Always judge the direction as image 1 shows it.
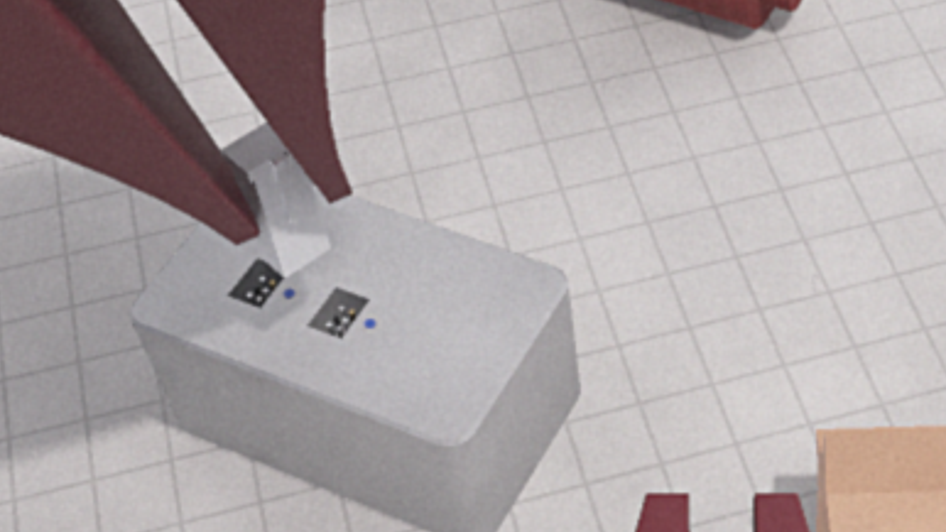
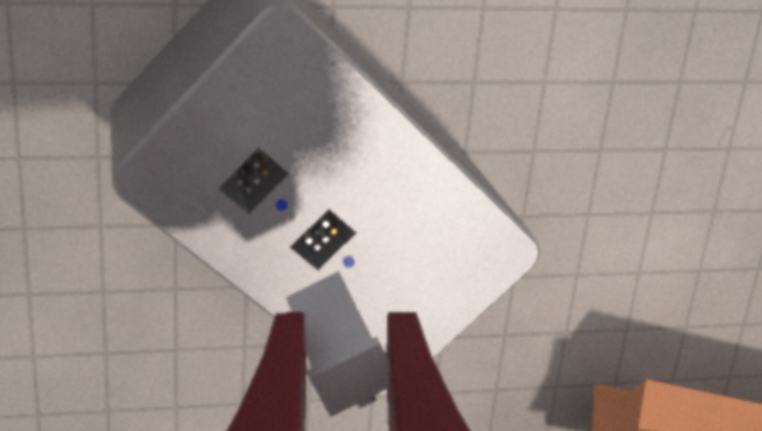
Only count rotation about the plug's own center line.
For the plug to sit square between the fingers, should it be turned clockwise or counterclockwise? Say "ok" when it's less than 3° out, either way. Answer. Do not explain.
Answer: clockwise
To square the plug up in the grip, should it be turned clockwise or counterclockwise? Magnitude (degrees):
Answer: 23.6° clockwise
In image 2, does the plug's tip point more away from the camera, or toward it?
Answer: away
